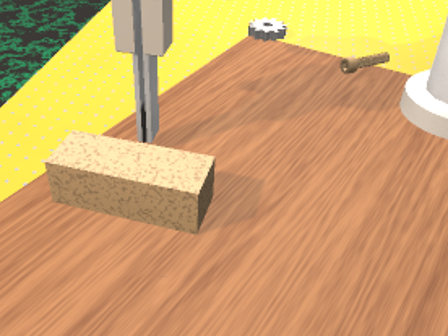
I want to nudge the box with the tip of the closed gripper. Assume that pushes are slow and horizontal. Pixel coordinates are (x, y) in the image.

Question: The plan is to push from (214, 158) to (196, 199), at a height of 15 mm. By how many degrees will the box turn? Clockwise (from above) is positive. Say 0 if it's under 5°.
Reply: 27
